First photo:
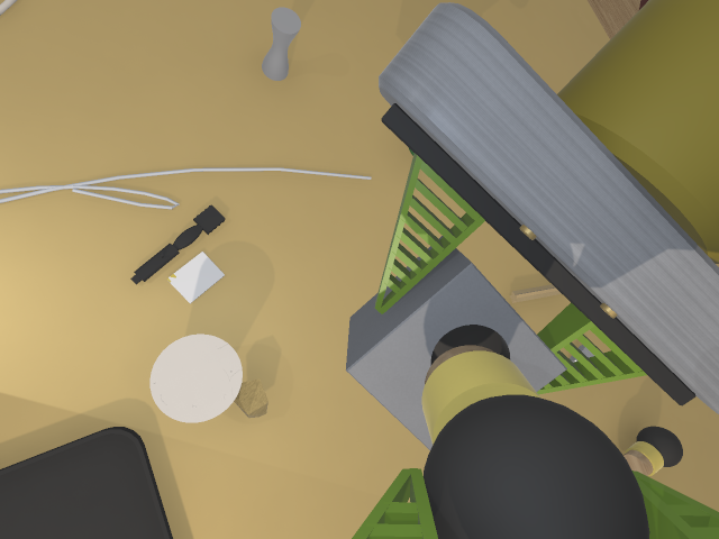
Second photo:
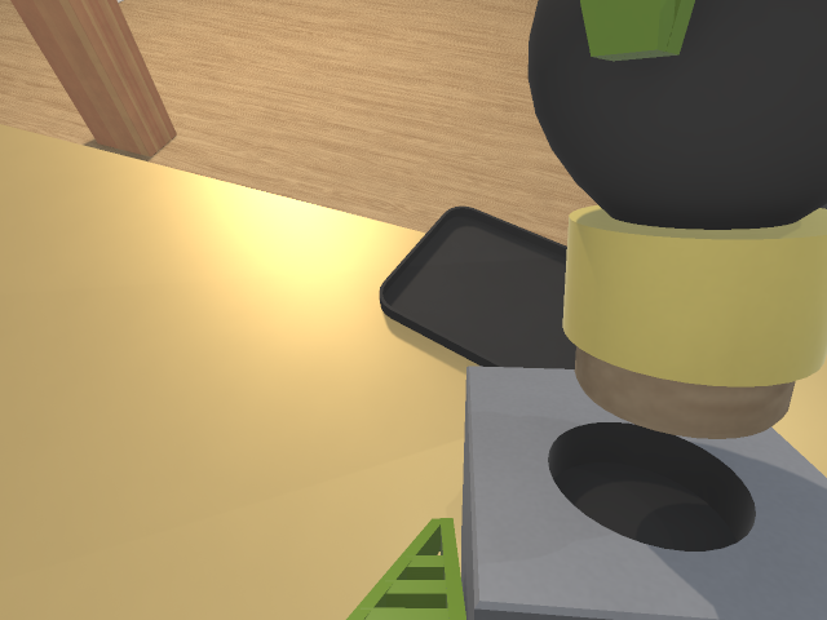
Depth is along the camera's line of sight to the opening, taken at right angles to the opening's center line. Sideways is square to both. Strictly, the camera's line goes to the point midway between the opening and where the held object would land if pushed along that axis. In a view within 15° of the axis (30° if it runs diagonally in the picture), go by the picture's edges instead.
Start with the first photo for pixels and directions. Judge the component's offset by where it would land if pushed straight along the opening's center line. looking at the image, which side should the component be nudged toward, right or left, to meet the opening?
right
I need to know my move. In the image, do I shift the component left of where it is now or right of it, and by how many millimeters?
Right of it, 4 mm
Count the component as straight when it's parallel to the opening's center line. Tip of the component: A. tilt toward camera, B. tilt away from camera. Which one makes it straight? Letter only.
B
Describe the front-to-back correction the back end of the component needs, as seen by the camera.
Leaning toward the camera
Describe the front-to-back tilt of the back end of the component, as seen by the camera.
Leaning away from the camera
